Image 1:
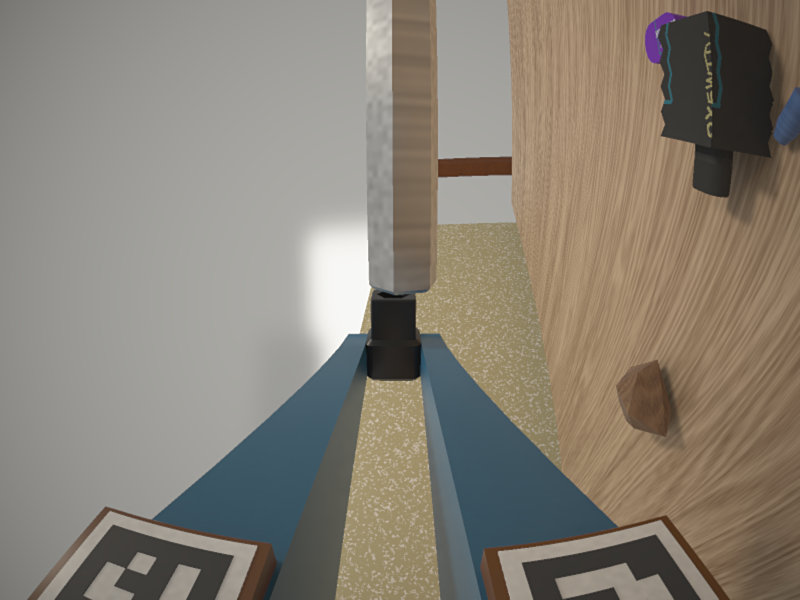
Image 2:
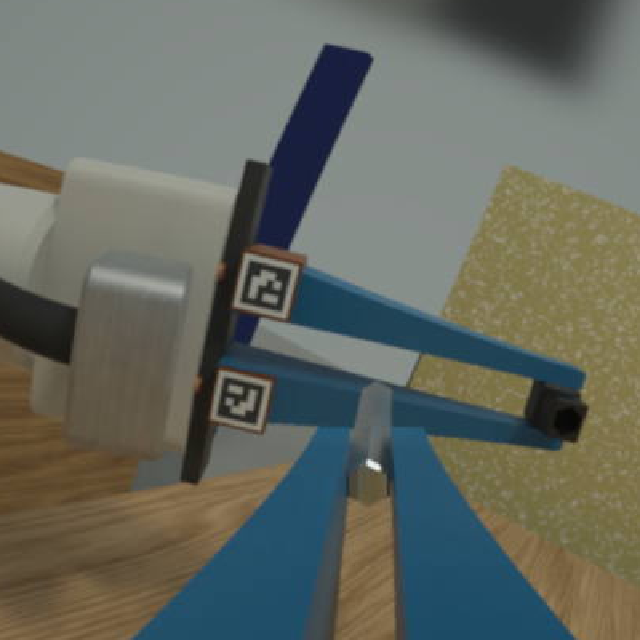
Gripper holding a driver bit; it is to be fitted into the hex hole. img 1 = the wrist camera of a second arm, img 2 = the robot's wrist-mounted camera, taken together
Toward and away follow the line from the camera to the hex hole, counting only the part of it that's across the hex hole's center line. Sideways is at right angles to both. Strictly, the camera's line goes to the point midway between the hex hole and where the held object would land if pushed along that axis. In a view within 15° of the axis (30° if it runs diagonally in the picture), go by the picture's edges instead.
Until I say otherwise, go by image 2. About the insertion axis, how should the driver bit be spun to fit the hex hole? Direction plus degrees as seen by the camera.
CW 15°

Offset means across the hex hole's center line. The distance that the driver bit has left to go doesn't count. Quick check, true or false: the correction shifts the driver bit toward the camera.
False

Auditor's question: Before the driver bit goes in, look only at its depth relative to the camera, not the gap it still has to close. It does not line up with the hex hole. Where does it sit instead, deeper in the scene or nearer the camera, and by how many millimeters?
Nearer the camera, 38.1 mm

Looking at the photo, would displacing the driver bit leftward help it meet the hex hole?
No

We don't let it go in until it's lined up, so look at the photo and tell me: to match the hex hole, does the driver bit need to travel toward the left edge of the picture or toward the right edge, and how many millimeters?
Toward the right edge, 43.1 mm
